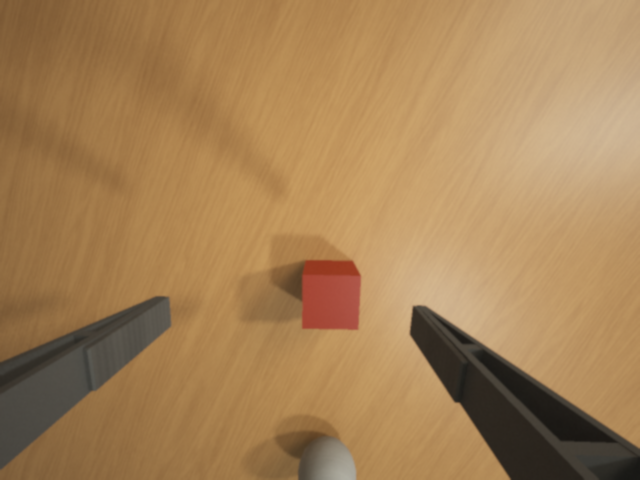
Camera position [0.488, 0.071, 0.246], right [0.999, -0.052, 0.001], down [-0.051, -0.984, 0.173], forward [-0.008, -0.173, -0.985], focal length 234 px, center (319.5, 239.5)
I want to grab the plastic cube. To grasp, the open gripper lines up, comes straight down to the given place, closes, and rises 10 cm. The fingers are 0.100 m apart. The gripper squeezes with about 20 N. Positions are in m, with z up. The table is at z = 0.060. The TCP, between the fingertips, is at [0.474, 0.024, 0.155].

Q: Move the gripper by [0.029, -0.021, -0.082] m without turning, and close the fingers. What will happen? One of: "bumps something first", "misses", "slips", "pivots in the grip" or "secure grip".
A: secure grip

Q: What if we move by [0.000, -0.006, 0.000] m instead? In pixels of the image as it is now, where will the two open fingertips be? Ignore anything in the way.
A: [173, 325] and [410, 333]

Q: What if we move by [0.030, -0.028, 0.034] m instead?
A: [215, 447] and [552, 458]

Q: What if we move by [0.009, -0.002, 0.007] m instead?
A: [185, 323] and [440, 332]

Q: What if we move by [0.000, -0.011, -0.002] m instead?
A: [177, 333] and [408, 341]

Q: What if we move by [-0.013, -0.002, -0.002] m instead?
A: [145, 314] and [378, 322]

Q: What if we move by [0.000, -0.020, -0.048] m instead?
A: [223, 304] and [381, 310]

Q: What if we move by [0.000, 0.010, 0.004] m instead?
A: [161, 291] and [414, 300]

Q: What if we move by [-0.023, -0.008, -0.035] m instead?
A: [171, 297] and [346, 303]
